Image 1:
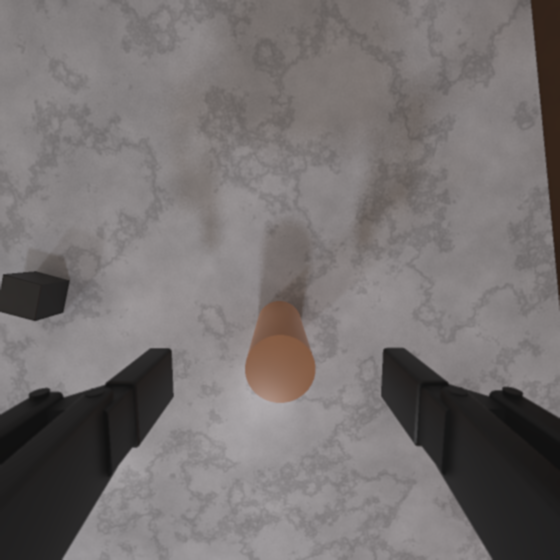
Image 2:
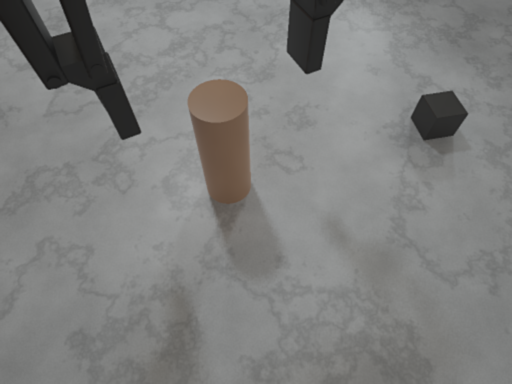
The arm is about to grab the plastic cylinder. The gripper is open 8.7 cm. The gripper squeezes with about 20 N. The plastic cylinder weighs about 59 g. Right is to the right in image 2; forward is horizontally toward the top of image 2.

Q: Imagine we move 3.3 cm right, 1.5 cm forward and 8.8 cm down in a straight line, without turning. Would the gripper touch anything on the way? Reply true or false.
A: true
